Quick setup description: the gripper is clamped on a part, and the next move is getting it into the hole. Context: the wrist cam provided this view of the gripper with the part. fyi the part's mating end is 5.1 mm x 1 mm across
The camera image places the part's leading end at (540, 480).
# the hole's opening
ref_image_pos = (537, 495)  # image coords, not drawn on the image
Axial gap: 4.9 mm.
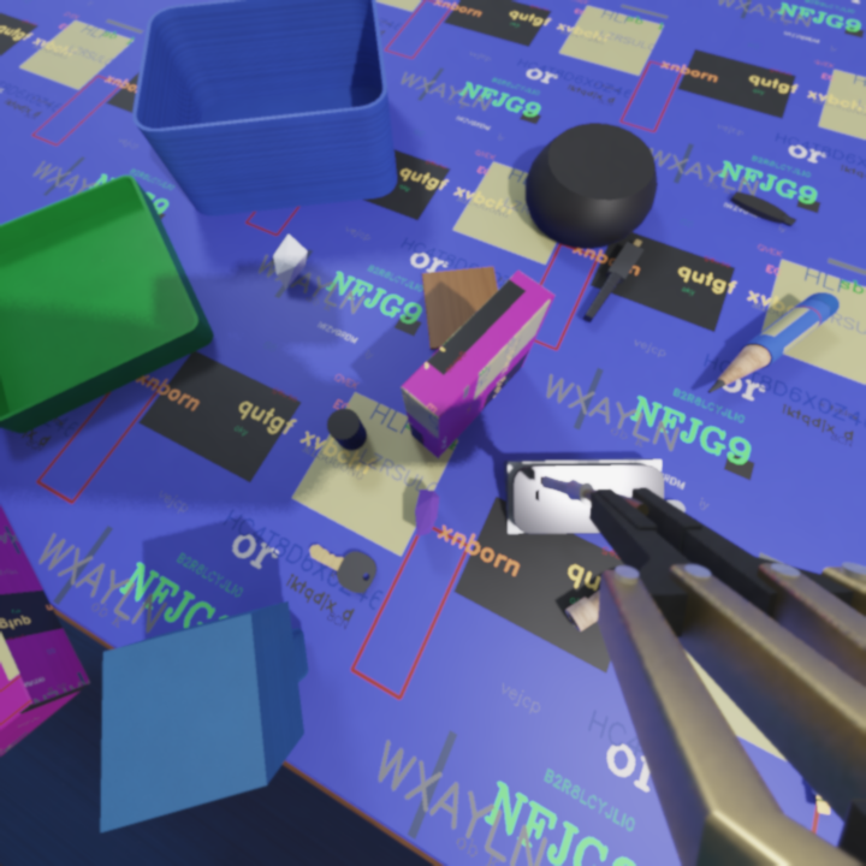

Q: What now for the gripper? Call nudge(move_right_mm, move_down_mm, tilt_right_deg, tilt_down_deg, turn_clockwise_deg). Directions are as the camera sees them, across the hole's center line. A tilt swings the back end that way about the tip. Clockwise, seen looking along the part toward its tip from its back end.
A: nudge(-0.4, 9.4, -7, 5, -1)
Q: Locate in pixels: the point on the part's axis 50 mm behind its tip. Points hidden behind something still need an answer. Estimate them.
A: (588, 494)
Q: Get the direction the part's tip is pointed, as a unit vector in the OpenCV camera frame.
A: [-0.10, 0.01, 1.00]
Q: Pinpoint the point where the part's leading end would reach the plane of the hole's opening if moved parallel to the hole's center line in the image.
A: (538, 478)
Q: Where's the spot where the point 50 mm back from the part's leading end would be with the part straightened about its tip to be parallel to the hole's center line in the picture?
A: (574, 504)
